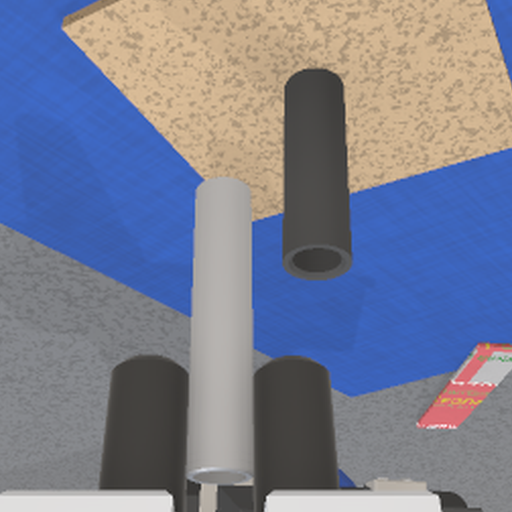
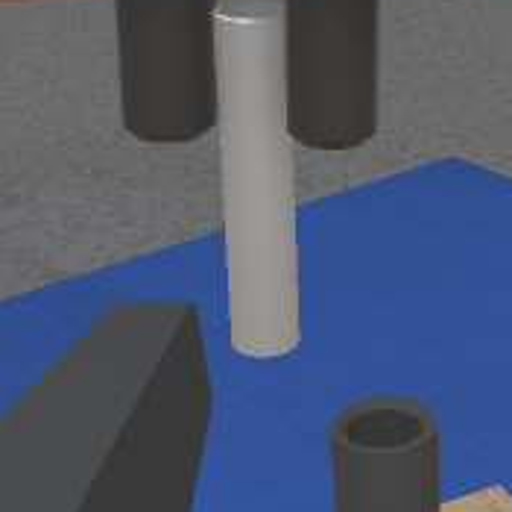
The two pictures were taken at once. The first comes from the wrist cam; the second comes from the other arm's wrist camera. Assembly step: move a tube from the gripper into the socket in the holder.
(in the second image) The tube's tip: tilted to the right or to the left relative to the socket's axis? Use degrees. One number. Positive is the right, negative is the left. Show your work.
Tip at (265, 340)
50 mm back along its center line: (250, 17)
If it were straight, that would be at (238, 14)
The difference has a component of 12.9 px to the right
At about 7.48 px/mm, that's 12.9 / 7.48 = 1.7 mm
Its back end leans asin(1.7 / 50) = 2° that way, so its tip points to the left
Answer: -2
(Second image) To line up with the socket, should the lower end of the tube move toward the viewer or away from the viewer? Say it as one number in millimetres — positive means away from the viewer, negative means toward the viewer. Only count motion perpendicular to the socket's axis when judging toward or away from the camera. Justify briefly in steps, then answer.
The second image: tip at (265, 340), socket at (383, 423)
The first image: tip at (223, 193), socket at (317, 263)
Let g be the gap along the axis, d the offset away from the second image's camera, and s the offset to the right in the second image
s ≈ -15.9 mm
In the second image it looks 13.6 mm out along the axis: 0.85 g + 0.52 d + 0.03 s = 13.6
In the first image it looks -13.1 mm out along the axis: 0.85 g - 0.52 d - 0.02 s = -13.1
Solving: g = 0.4 mm, d = 26.4 mm
Answer: -26.4
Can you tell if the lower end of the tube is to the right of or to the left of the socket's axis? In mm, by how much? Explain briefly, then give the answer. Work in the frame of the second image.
Tip at (265, 340), socket at (383, 423)
Gap along the axis ≈ 0.4 mm
Pushed straight in, it lands at (266, 342)
Its miss has a component of 111.7 px to the left
Scale that way ≈ 7.01 px/mm
Offset = 111.7 / 7.01 = 15.9 mm
Answer: Left, 15.9 mm
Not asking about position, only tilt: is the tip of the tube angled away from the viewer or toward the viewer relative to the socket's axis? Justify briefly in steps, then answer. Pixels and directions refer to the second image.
If it were straight, the tube would be seen about 63° from end-on
It's seen about 60° from end-on
Its back end leans 63 - 60 = 3° toward the viewer, so its tip points away from the viewer
Answer: Away
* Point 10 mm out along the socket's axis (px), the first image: (318, 305)
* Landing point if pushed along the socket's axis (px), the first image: (223, 191)
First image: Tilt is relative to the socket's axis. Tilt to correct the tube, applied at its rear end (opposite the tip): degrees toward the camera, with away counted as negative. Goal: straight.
2°
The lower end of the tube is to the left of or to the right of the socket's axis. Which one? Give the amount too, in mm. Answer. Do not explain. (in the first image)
Left, 18.6 mm
